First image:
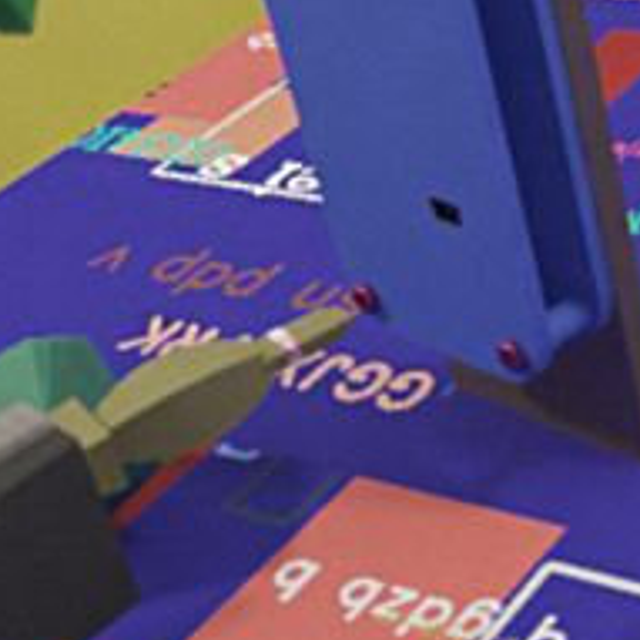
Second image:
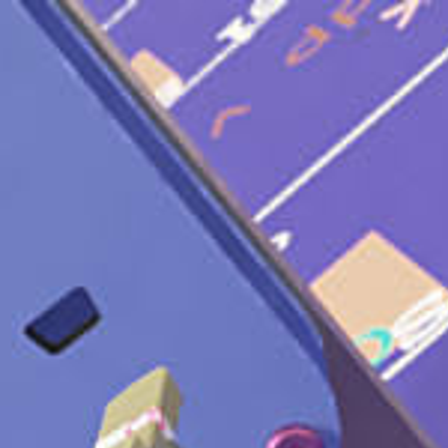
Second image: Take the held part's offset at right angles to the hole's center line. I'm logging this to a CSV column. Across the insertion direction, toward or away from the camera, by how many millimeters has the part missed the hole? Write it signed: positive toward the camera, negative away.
4.7
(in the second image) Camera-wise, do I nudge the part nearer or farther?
farther
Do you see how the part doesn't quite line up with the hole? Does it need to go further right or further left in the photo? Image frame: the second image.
It needs to go further left.
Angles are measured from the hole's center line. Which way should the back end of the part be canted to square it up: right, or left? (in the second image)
It should be canted right.
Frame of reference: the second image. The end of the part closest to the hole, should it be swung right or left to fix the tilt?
It should be swung left.
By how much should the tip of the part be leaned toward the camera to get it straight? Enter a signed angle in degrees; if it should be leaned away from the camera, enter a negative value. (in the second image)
-7°
